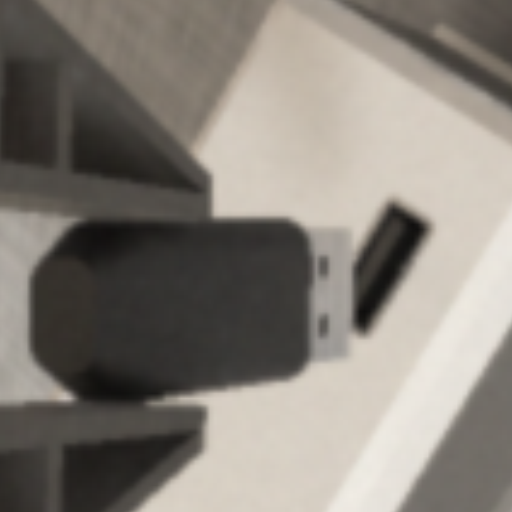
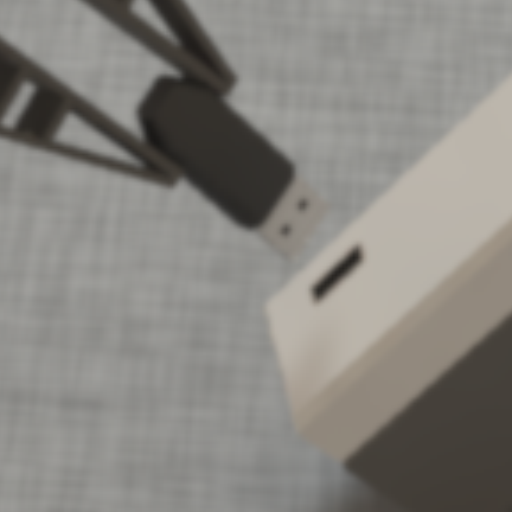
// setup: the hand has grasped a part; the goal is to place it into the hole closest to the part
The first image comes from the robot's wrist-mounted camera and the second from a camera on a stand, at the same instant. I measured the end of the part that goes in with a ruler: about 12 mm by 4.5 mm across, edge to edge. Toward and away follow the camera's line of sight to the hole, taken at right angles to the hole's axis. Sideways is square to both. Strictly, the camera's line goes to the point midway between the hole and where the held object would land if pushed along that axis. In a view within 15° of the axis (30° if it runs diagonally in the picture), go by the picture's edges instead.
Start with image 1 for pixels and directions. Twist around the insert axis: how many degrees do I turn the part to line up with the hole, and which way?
30.8°, clockwise
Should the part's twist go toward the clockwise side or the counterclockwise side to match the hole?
clockwise
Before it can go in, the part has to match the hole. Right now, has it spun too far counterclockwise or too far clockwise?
counterclockwise
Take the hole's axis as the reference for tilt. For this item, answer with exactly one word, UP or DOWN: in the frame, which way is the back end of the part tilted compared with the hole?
DOWN
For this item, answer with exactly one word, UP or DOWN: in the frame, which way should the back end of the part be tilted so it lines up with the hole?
UP
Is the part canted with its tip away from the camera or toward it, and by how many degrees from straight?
Tip toward the camera, 4.8°
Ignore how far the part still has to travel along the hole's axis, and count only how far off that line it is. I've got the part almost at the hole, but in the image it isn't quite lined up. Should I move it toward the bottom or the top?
top
